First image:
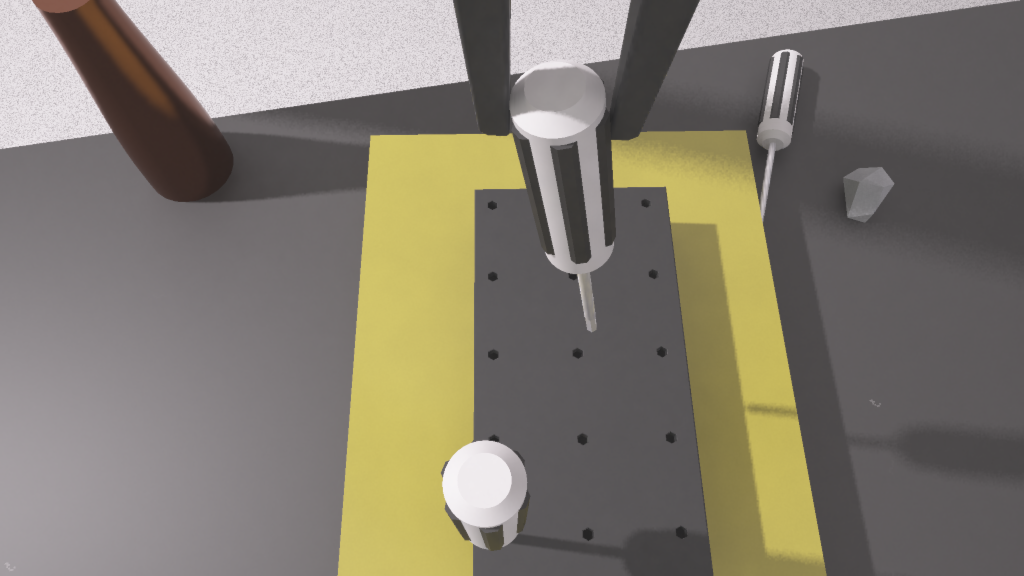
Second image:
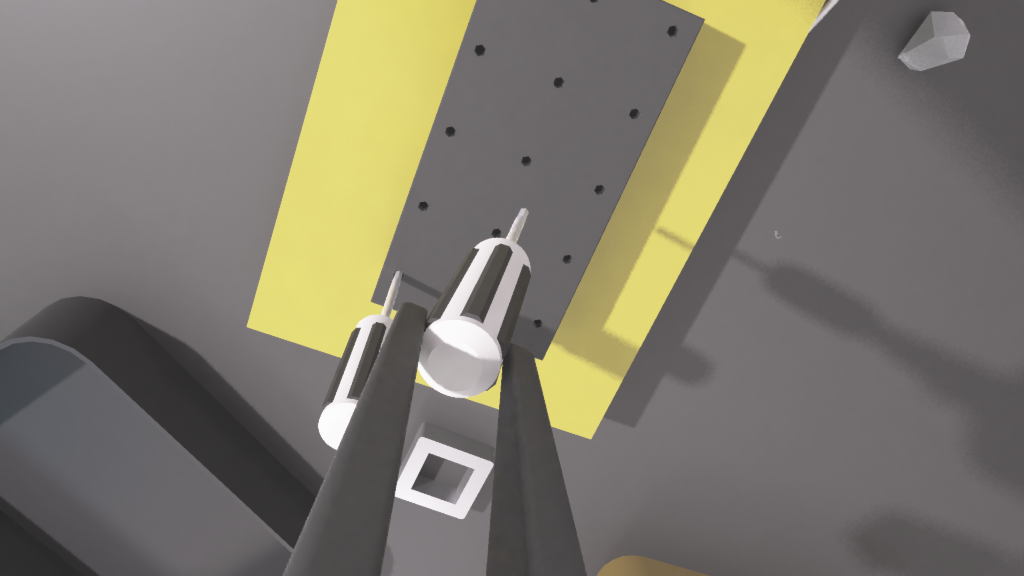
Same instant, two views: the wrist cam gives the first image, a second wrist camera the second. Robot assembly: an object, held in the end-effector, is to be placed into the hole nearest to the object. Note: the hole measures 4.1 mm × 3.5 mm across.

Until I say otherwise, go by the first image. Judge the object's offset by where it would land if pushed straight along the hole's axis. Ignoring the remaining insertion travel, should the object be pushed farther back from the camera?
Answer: Yes.
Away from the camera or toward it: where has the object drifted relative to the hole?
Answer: Toward it
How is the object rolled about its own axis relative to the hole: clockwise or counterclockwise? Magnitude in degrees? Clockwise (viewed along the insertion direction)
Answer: Unclear from this view: somewhere between 24° clockwise and 4° counterclockwise. A closer look or another angle would help.
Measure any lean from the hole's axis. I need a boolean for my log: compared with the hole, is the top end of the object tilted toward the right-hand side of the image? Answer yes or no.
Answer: no
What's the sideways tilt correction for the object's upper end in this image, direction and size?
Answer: Right, 9°
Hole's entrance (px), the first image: (578, 353)
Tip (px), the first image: (591, 327)
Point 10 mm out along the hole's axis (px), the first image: (580, 343)
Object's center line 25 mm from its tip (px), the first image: (586, 294)
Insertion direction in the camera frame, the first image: [0.00, 0.41, 0.91]
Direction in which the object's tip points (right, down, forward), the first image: [0.15, 0.41, 0.90]
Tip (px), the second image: (524, 212)
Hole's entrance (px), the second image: (526, 161)
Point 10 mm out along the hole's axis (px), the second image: (527, 168)
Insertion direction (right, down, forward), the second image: [-0.01, -0.41, 0.91]
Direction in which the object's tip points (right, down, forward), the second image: [0.13, -0.35, 0.93]
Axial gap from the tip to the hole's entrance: 41.9 mm
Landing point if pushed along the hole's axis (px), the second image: (520, 177)
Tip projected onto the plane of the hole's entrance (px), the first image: (579, 370)
